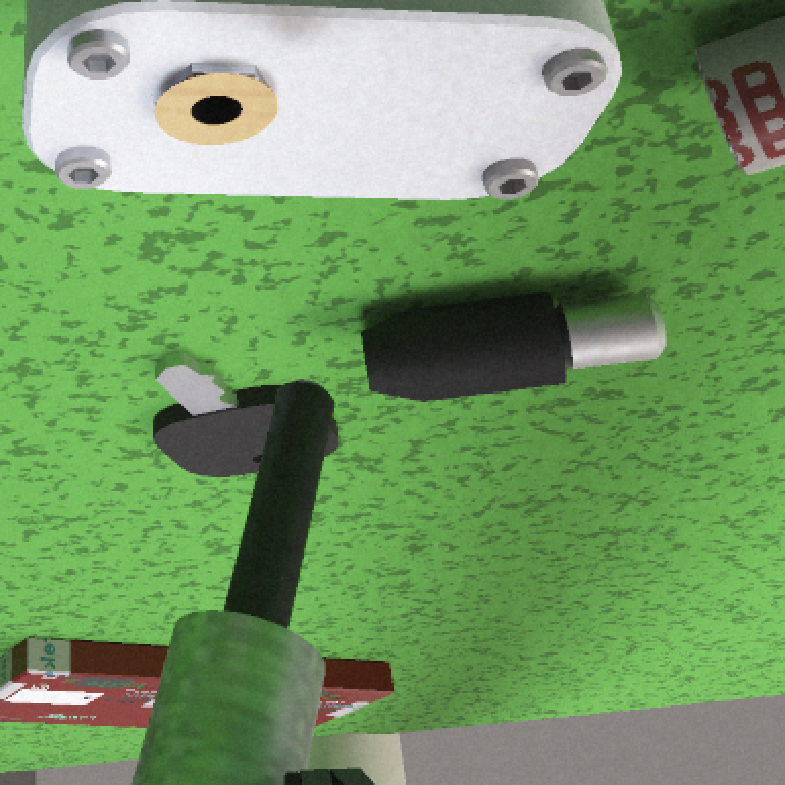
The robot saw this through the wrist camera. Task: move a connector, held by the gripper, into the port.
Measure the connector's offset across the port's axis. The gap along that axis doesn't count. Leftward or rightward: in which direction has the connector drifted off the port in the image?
Rightward

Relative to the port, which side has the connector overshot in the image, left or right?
Right

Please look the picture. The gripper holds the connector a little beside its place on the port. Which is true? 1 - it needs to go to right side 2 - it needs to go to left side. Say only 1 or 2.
2

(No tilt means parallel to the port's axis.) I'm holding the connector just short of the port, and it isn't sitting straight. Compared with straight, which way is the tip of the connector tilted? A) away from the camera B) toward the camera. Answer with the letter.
A

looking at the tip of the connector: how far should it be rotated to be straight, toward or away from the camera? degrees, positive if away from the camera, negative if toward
-11°

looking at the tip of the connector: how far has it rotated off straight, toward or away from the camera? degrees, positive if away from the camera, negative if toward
+11°

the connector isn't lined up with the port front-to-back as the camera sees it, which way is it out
forward, toward the camera

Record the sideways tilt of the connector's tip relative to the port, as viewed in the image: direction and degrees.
Right, 17°
